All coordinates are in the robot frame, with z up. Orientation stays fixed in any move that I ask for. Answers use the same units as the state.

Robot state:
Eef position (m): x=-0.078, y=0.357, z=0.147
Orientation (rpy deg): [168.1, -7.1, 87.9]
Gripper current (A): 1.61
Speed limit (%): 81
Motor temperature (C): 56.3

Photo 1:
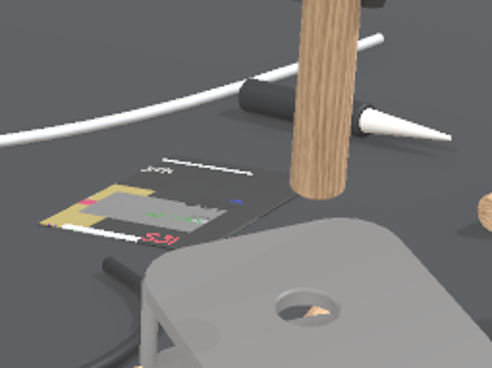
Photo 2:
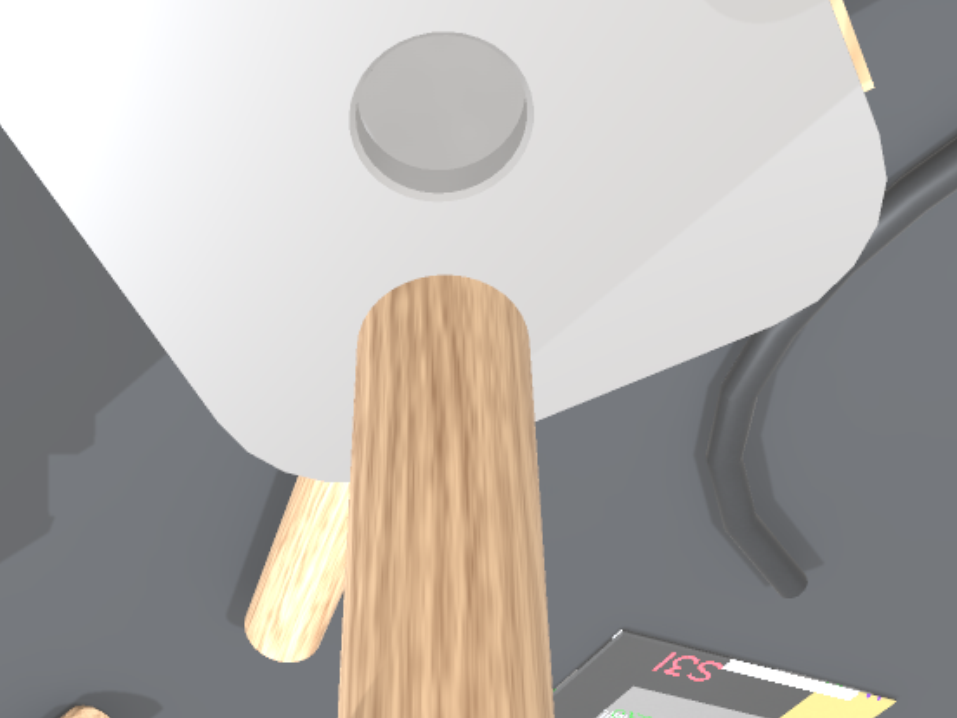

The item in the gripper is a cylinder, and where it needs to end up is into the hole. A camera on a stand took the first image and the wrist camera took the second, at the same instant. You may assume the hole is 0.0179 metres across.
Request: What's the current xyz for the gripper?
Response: x=-0.078, y=0.357, z=0.147
